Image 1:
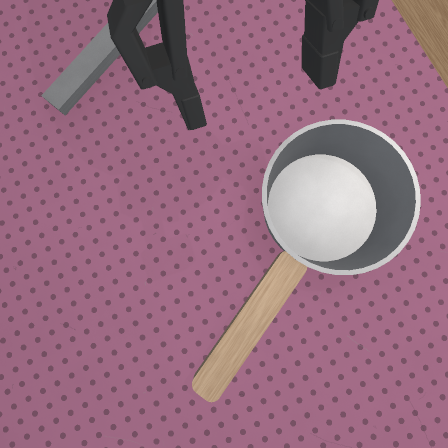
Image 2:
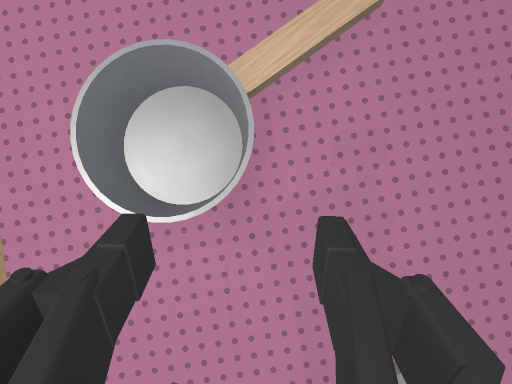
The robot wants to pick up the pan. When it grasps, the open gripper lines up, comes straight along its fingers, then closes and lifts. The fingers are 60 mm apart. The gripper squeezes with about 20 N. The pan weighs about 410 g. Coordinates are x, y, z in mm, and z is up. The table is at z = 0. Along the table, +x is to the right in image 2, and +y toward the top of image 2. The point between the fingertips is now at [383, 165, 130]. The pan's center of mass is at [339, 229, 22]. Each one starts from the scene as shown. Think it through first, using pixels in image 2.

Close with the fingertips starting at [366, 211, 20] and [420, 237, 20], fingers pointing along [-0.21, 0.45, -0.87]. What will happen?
Open fingertips: [223, 158] and [297, 123]
Their height above the table: 20 mm
Way in: a finger hits the pan at [221, 199].
Answer: A finger hits the pan on the way in.

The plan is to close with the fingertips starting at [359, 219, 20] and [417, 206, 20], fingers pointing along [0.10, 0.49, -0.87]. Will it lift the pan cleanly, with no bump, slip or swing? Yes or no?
Open fingertips: [213, 148] and [293, 165]
Their height above the table: 20 mm
Way in: clear.
The fingers overlap it by 46 mm from their tips.
Width at the pads: 10 mm
Once gripped, the pads press on it about 15° from head-on.
Weight: about 410 g
Center of mass: [186, 133]
The pads can hold that.
Answer: Yes

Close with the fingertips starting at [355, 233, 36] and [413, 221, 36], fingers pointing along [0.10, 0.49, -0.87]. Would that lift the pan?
Open fingertips: [203, 122] and [289, 140]
Their height above the table: 36 mm
Way in: clear.
The fingers overlap it by 27 mm from their tips.
Width at the pads: 9 mm
Once gripped, the pads press on it about 10° from head-on.
Weight: about 410 g
Center of mass: [186, 133]
The pads can hold that.
Answer: Yes.

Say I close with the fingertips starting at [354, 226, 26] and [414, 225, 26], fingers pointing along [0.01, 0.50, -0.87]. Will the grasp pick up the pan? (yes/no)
Open fingertips: [205, 137] and [289, 137]
Their height above the table: 26 mm
Way in: clear.
The fingers overlap it by 38 mm from their tips.
Width at the pads: 10 mm
Once gripped, the pads press on it about 5° from head-on.
Weight: about 410 g
Center of mass: [186, 133]
The pads can hold that.
Answer: yes
